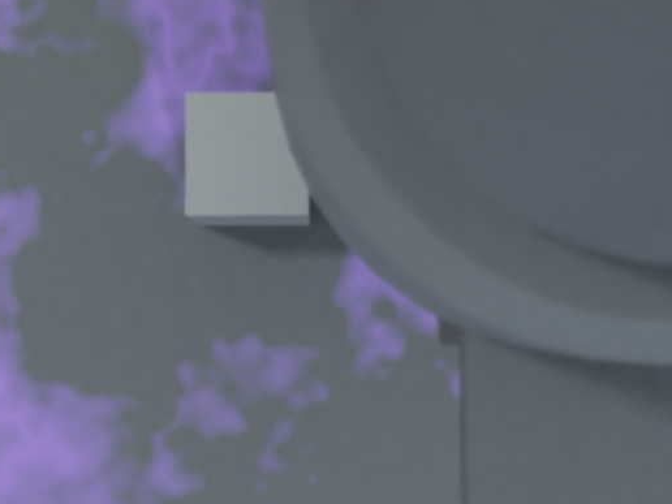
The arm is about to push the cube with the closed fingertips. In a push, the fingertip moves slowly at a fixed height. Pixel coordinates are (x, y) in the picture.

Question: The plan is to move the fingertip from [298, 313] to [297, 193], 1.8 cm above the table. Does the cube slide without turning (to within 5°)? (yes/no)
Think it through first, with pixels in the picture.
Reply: In the picture, it goes mostly up.
The center of mass is at [250, 162]. Projected to the push's height, it's at [248, 157].
The push's line passes right of the center of mass.
Pushing up, right of the center of mass, turns it counterclockwise.
Answer: no
